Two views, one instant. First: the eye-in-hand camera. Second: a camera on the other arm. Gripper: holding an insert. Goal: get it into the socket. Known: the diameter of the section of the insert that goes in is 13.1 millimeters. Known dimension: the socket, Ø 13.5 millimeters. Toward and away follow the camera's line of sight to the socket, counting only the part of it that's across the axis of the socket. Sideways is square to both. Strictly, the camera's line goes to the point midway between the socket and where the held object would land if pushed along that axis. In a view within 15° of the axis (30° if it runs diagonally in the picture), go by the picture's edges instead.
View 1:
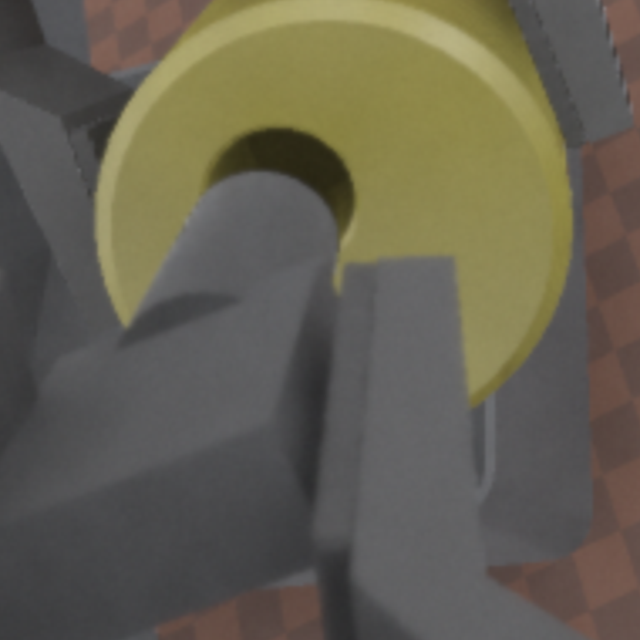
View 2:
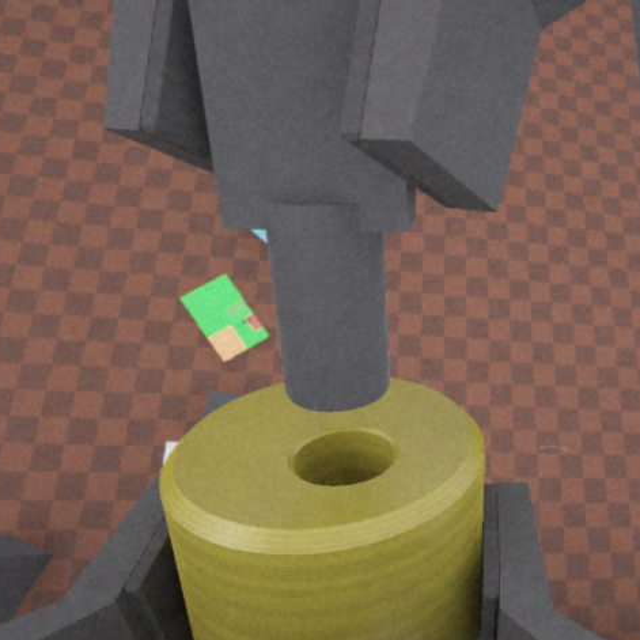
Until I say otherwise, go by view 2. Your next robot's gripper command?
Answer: It's lined up and straight, so slide it straight in.
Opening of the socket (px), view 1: [280, 201]
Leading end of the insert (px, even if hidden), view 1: [262, 243]
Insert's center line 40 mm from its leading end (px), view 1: [151, 517]
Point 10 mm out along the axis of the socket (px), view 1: [262, 244]
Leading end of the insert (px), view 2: [339, 388]
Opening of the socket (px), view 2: [344, 453]
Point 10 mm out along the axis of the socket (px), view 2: [338, 386]
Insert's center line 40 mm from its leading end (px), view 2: [309, 36]
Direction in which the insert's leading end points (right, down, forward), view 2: [-0.01, 0.92, 0.39]
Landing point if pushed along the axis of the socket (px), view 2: [344, 453]
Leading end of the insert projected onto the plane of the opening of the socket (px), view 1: [280, 201]
